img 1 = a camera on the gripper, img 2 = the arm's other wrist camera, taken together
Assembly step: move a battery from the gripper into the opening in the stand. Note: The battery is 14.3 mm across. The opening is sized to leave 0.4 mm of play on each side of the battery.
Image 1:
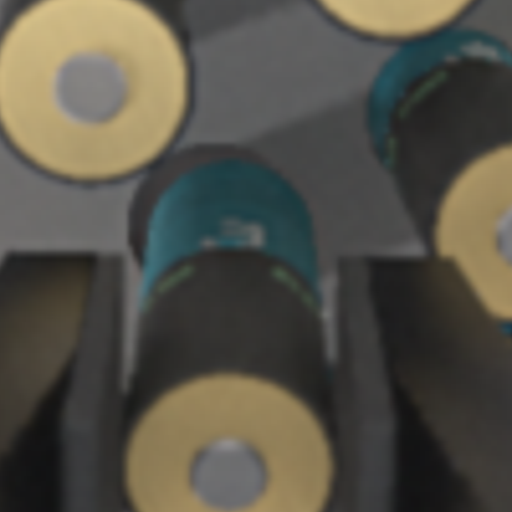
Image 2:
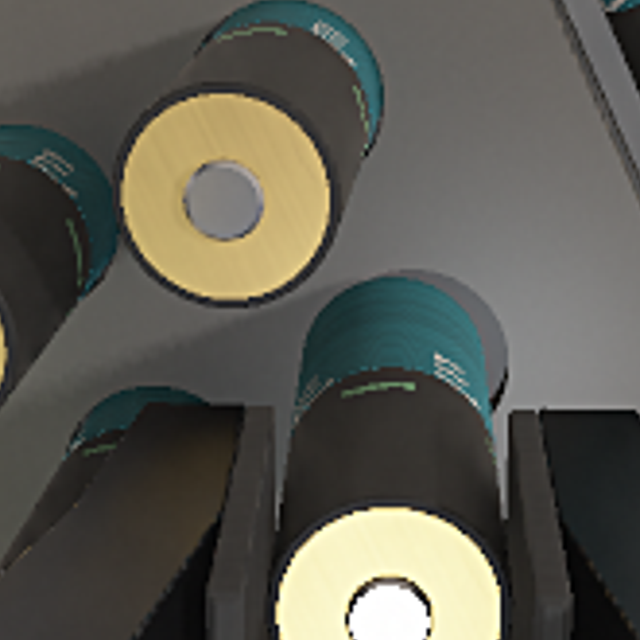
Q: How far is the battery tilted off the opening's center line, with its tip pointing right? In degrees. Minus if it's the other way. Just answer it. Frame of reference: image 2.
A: -3

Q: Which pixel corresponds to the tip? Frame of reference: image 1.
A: [232, 238]

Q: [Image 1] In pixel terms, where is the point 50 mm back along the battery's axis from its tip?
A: [228, 470]

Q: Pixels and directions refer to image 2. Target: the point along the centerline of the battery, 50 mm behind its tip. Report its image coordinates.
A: [389, 613]

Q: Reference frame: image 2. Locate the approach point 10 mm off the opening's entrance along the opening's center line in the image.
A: [406, 400]

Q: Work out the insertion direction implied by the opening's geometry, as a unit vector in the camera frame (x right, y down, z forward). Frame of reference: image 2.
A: [0.03, -0.33, 0.95]

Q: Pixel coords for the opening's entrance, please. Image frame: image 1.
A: [213, 226]

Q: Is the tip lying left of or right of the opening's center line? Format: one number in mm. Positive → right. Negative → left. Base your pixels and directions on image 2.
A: -2

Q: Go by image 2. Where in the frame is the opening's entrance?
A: [413, 362]

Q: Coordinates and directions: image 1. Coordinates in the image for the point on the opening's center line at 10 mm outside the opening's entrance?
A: [219, 261]

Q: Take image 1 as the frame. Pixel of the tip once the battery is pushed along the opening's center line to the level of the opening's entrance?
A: [230, 231]

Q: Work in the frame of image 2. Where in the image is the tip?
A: [393, 364]

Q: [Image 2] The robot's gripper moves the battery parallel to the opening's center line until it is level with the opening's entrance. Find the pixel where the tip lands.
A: [394, 356]
